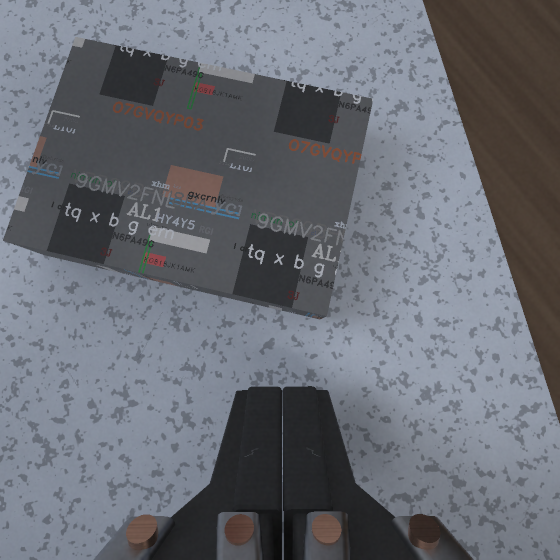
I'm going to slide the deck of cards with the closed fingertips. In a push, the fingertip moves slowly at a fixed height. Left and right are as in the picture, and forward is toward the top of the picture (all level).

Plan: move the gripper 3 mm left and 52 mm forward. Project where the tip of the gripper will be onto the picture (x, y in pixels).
[273, 225]

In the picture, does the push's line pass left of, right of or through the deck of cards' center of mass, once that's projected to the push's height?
Right of it

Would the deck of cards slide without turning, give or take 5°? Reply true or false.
false

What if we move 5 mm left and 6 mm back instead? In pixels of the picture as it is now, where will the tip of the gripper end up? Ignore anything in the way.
[261, 441]

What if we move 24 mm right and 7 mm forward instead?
[372, 389]
